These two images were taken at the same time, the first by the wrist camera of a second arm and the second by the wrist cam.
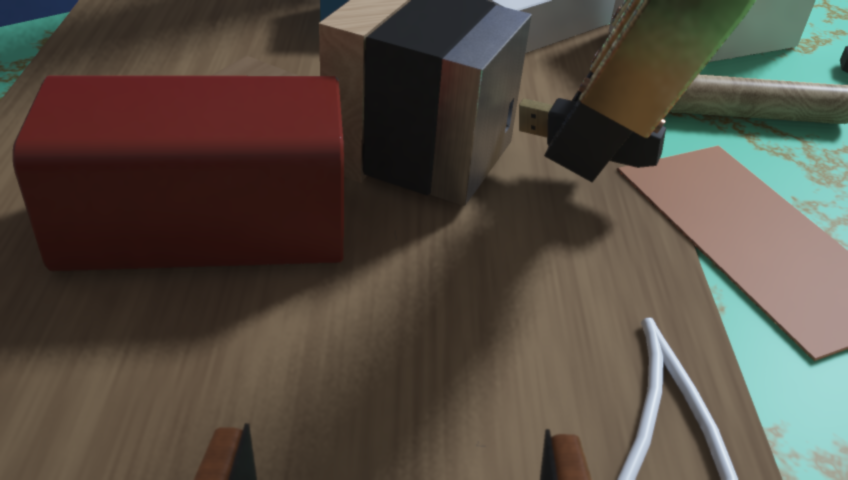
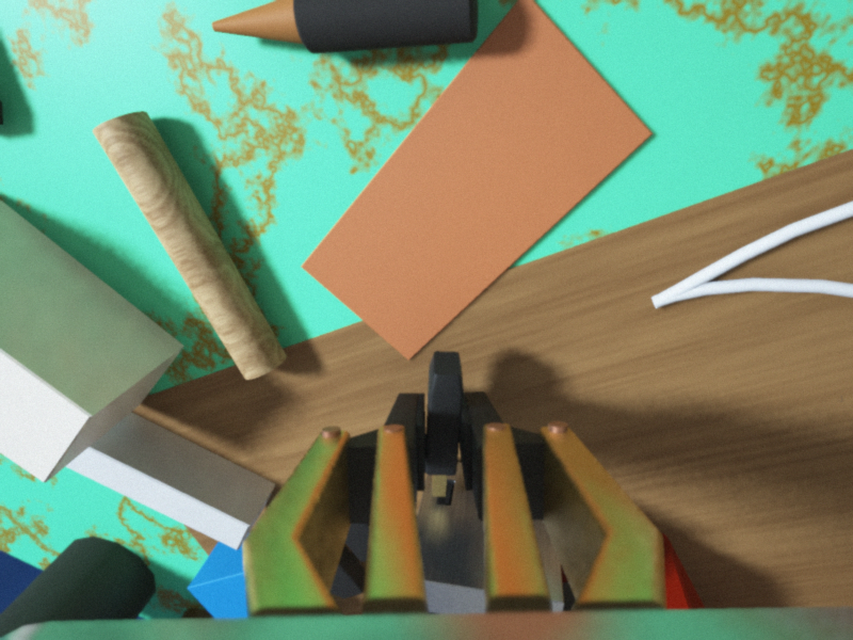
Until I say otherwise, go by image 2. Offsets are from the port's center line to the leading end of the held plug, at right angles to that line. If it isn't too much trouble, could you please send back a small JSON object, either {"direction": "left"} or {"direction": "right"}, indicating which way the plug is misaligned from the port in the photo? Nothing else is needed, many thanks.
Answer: {"direction": "left"}
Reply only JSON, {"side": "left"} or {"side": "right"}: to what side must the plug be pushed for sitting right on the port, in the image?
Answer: {"side": "right"}
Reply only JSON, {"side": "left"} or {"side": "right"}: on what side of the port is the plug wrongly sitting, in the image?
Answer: {"side": "left"}
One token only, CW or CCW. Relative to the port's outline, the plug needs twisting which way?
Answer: CW
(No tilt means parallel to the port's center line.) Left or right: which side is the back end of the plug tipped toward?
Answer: Right
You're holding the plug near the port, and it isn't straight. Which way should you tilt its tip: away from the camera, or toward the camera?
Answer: toward
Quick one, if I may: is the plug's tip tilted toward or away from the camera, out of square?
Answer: Away
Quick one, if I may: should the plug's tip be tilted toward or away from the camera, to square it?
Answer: Toward
